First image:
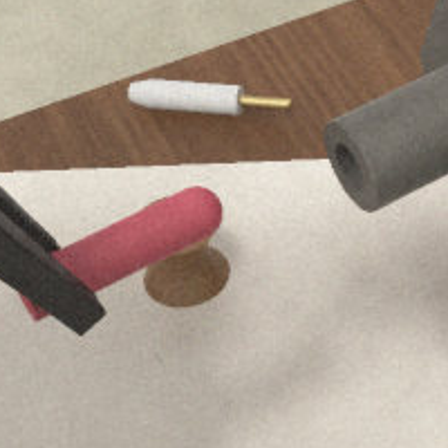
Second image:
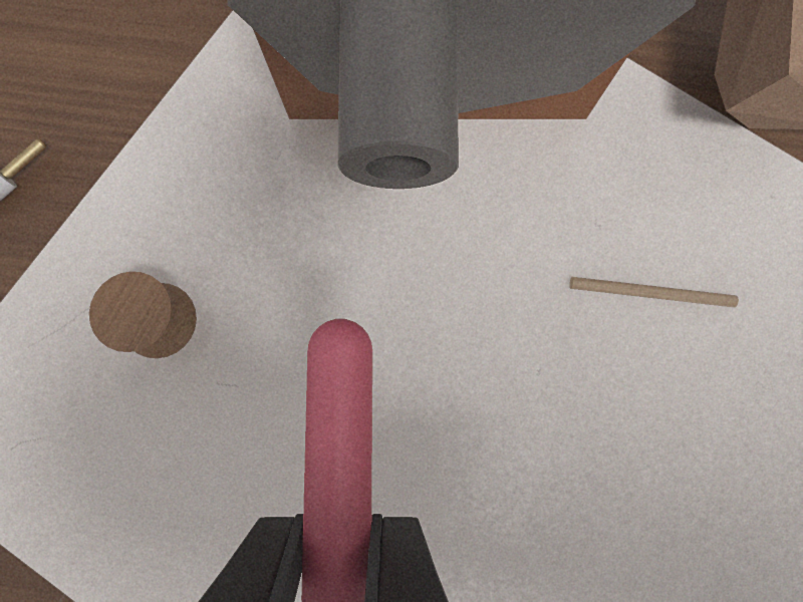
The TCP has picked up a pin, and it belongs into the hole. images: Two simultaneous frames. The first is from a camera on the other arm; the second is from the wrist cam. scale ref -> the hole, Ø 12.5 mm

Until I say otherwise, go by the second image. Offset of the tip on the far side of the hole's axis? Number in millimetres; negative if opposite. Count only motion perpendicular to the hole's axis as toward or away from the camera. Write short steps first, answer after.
The second image: tip at (340, 319), hole at (398, 168)
The first image: tip at (219, 201), hole at (349, 167)
Let g be the gap along the axis, d the offset away from the second image's camera, and s the offset to the right in the second image
s ≈ -10.6 mm
In the second image it looks 27.5 mm out along the axis: 0.93 g + 0.37 d + 0.02 s = 27.5
In the first image it looks -6.2 mm across the axis (down is positive): 0.65 d + 0.76 s = -6.2
Solving: g = 28.7 mm, d = 2.9 mm
=> 2.9
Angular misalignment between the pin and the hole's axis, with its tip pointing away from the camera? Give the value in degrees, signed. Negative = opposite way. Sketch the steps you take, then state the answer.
If it were straight, the pin would be seen about 83° from end-on
It's seen about 83° from end-on
Its tail end leans 83 - 83 = 0°
=> 0
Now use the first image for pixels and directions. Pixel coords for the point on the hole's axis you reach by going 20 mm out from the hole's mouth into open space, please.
(274, 204)
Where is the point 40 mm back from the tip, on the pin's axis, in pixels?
(60, 279)
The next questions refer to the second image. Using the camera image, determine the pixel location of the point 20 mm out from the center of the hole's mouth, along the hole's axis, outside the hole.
(398, 271)
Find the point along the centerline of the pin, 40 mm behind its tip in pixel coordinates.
(337, 544)
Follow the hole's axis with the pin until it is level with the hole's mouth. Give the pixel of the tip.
(343, 173)
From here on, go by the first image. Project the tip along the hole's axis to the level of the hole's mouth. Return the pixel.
(326, 149)
